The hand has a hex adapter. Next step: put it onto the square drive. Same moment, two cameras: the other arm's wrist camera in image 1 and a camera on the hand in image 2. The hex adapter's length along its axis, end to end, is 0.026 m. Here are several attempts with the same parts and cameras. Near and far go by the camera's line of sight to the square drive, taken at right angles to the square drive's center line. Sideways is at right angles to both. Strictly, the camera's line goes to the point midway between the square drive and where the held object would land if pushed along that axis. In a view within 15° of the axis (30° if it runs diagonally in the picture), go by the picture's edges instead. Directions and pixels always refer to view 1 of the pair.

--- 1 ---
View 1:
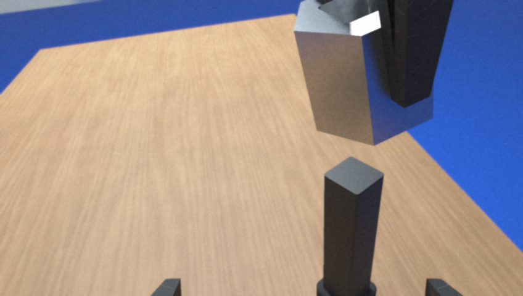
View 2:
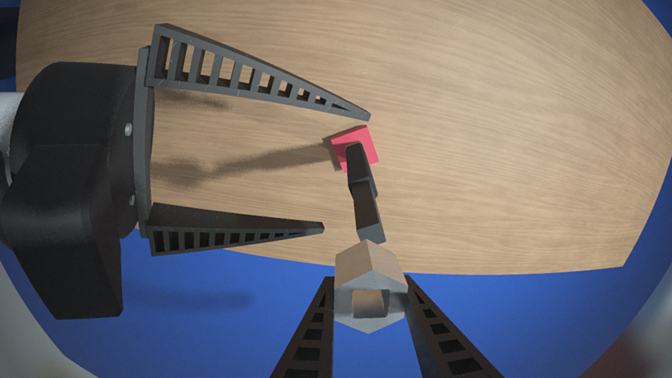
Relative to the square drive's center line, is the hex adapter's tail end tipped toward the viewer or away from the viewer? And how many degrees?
Toward, 6.6 degrees
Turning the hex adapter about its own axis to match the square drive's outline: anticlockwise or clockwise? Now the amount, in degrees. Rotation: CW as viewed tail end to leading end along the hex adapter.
Anticlockwise, 20.6 degrees
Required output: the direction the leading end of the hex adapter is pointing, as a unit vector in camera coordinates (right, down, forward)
[0.26, 0.74, 0.61]

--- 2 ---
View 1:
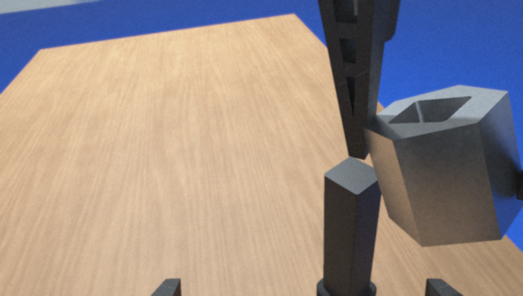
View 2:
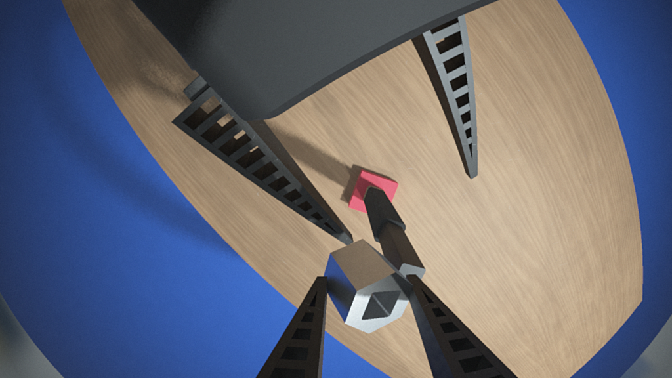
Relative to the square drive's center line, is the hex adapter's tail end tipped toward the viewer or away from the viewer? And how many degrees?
Away, 9.5 degrees
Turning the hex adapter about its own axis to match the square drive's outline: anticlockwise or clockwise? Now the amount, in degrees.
Clockwise, 4.1 degrees
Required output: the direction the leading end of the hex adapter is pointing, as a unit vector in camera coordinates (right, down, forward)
[0.35, 0.89, 0.29]

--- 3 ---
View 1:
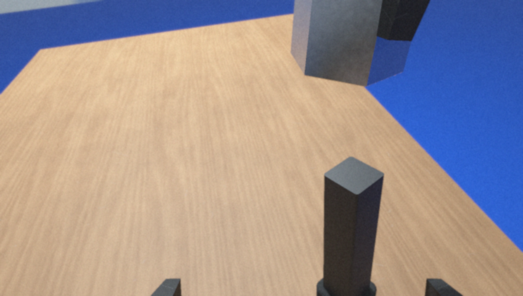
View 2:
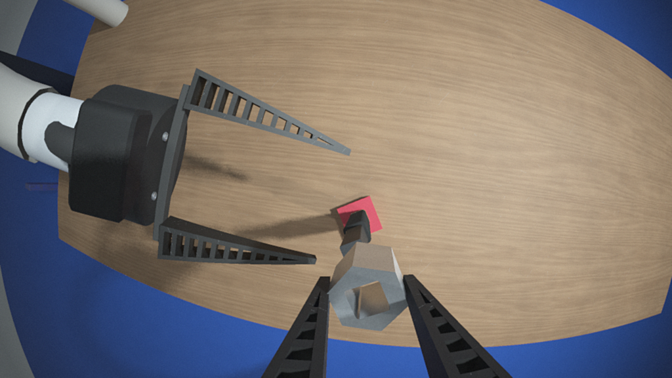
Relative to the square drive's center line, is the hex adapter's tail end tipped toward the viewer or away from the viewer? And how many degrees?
Away, 2.2 degrees
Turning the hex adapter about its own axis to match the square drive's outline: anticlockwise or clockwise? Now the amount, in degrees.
Anticlockwise, 0.3 degrees
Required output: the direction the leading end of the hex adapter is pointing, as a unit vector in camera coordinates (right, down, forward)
[-0.04, 0.82, 0.57]

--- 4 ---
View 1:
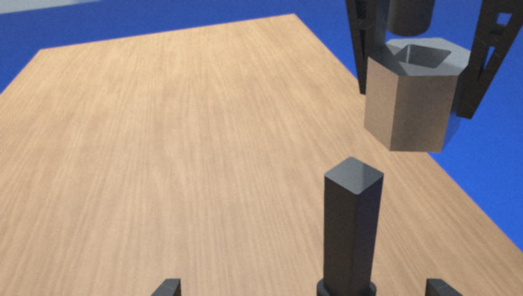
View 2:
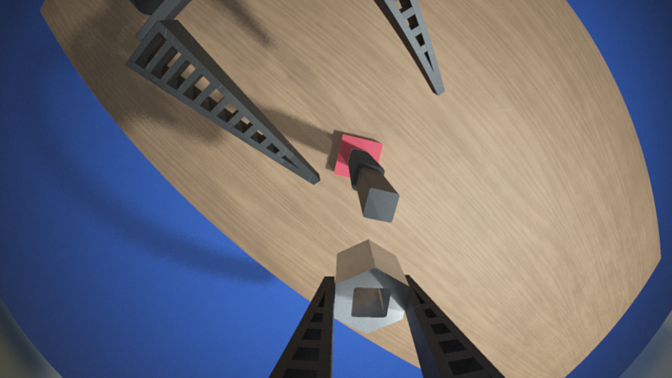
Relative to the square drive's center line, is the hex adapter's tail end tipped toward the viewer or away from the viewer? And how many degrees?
Toward, 2.1 degrees
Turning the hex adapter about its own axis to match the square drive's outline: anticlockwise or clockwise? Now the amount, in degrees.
Clockwise, 9.3 degrees
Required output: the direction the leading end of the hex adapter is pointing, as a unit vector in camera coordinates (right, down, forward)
[0.10, 0.79, 0.60]

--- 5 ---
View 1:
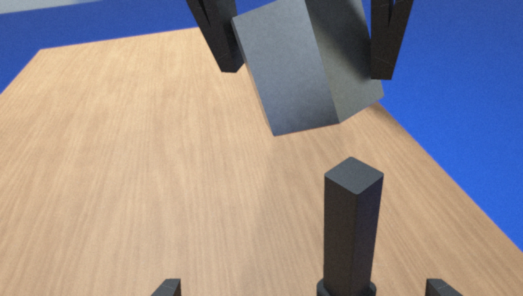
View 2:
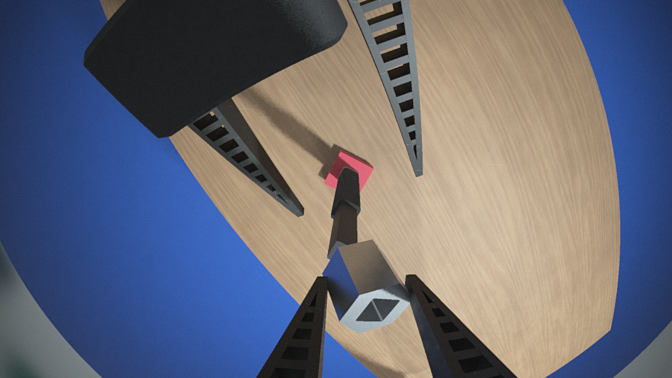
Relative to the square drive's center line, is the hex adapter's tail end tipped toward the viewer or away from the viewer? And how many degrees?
Away, 14.1 degrees
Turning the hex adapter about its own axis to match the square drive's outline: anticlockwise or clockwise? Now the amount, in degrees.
Clockwise, 0.7 degrees
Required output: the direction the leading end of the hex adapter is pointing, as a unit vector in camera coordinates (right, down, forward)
[0.32, 0.90, 0.29]
